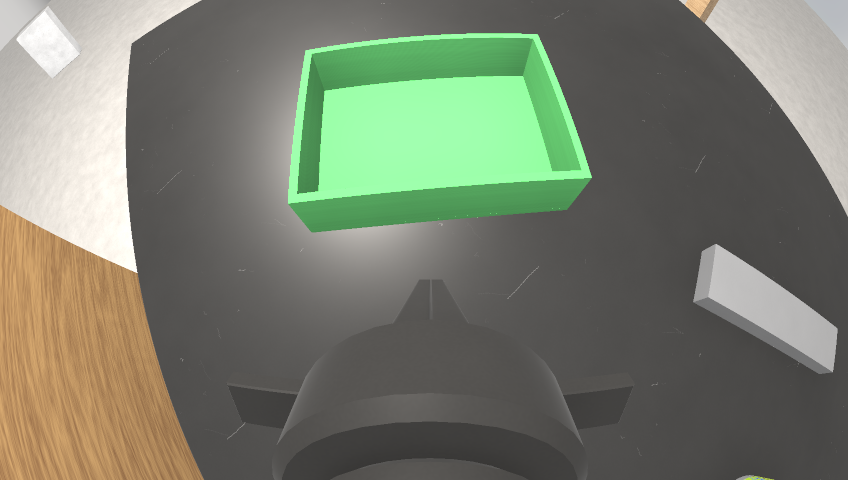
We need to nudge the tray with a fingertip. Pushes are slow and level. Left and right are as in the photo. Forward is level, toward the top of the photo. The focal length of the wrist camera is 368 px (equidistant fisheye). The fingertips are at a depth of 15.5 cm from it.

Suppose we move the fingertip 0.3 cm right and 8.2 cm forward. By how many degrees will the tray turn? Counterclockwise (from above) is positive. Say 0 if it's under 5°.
0

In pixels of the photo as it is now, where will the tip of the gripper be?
[435, 132]

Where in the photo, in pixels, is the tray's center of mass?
[432, 127]

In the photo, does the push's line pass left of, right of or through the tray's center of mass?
Through it
